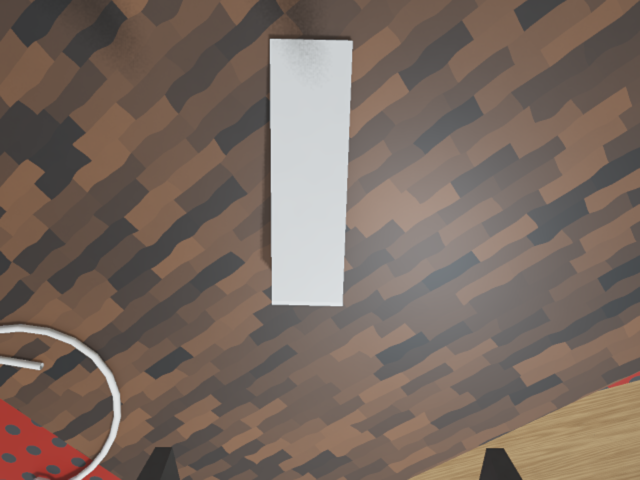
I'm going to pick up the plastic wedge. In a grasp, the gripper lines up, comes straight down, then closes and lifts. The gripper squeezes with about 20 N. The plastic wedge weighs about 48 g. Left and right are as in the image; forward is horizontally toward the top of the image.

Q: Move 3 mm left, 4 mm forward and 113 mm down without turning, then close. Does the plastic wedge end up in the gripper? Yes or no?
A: No
